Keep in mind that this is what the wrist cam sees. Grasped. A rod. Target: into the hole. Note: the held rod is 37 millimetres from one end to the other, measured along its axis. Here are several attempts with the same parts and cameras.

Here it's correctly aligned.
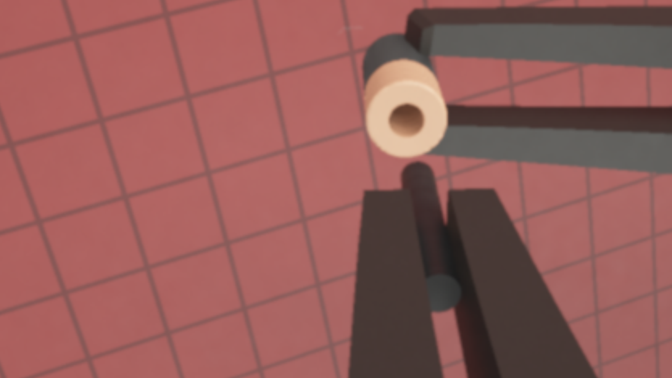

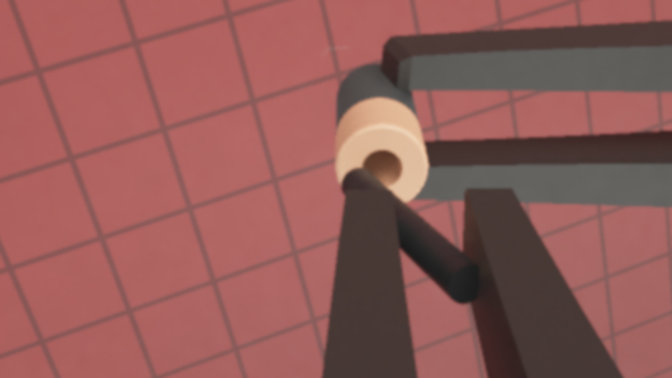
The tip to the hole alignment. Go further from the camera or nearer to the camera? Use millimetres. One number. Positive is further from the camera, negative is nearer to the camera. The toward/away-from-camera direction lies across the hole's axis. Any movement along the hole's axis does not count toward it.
-0.6
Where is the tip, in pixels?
(356, 183)
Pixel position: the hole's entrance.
(382, 168)
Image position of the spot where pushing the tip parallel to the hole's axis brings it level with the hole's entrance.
(356, 173)

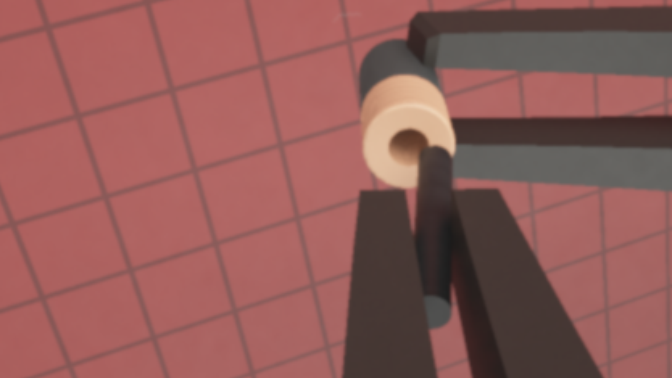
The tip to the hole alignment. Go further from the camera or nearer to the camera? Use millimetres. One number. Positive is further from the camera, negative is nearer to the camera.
-1.3
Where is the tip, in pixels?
(435, 159)
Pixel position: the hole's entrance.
(409, 147)
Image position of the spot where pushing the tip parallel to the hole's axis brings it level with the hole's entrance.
(433, 150)
